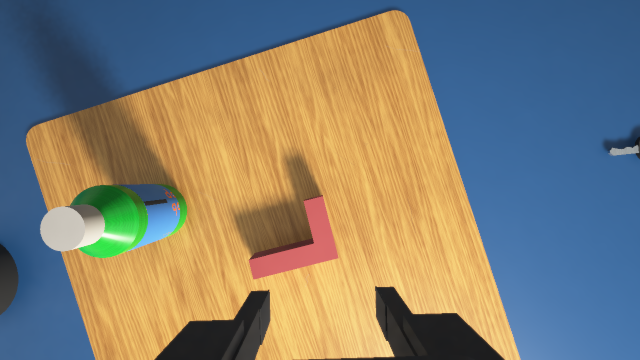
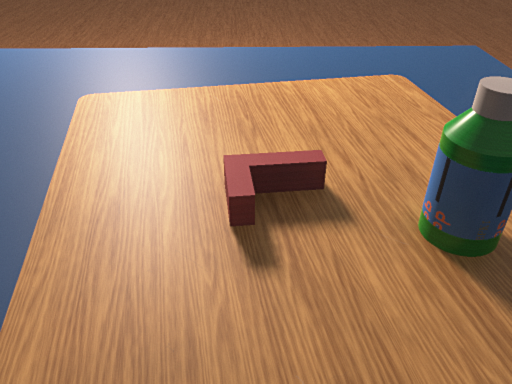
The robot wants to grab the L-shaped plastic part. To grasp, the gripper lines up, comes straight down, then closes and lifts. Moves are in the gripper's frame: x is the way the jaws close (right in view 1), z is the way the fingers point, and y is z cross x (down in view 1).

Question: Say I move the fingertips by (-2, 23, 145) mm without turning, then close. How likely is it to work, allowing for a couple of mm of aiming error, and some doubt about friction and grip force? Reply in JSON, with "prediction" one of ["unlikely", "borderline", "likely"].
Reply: {"prediction": "unlikely"}

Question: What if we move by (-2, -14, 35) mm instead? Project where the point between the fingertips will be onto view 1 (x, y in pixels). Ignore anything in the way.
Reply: (318, 253)

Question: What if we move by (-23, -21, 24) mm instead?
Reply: (279, 248)

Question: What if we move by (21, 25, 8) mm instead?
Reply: (367, 346)

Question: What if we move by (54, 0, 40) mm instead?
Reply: (411, 272)
